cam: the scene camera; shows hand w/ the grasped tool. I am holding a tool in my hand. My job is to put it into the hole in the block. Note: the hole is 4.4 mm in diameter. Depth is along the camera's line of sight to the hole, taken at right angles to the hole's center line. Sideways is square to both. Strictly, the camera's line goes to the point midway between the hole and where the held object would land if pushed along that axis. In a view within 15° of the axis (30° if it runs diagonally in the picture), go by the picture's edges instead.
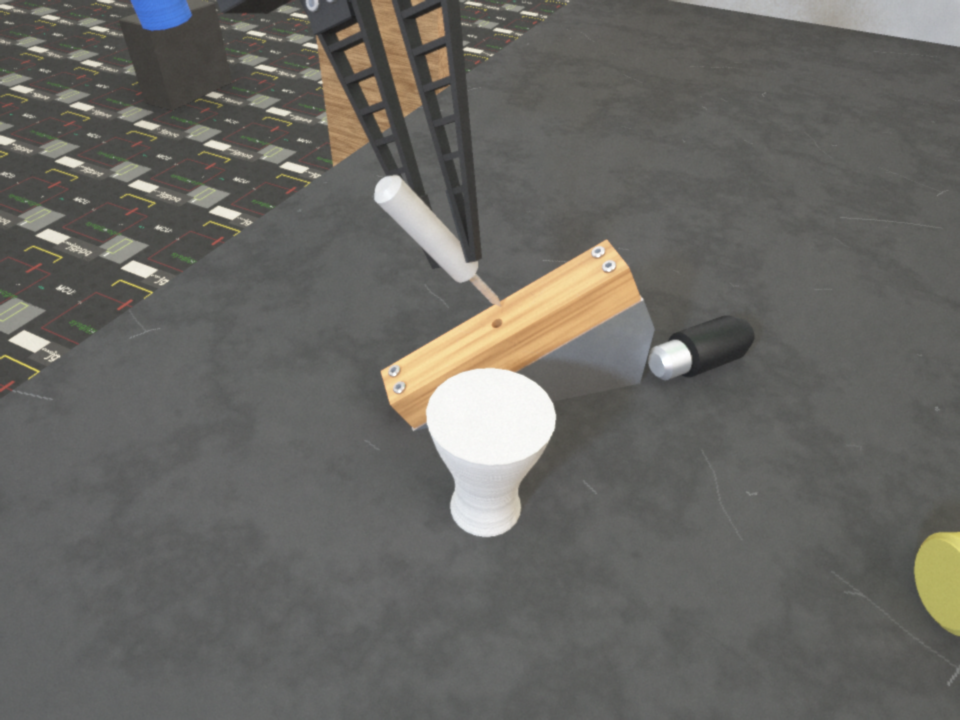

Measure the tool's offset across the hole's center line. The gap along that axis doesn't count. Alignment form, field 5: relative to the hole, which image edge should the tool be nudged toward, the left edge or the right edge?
Left edge

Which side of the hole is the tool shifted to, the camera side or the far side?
The far side, 5.9 mm.

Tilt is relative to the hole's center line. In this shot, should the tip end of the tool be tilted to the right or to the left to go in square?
It should be tilted to the left.

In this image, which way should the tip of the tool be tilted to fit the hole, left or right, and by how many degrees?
Left, 9 degrees

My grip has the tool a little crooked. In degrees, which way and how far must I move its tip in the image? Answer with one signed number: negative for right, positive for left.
9°
